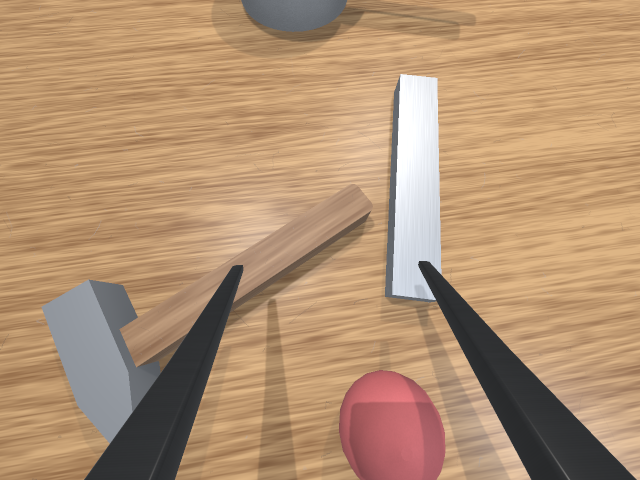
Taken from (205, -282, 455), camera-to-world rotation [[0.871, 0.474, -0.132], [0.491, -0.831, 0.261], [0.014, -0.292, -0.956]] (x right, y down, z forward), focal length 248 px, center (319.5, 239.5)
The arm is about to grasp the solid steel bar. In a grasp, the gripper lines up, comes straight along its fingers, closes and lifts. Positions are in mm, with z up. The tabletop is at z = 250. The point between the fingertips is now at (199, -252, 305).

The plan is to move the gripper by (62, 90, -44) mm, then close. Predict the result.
It swings in the fingers, since they grip too far from its center of mass.

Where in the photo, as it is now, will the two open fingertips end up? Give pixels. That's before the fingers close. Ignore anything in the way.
(379, 221) and (505, 218)

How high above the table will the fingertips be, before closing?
11 mm
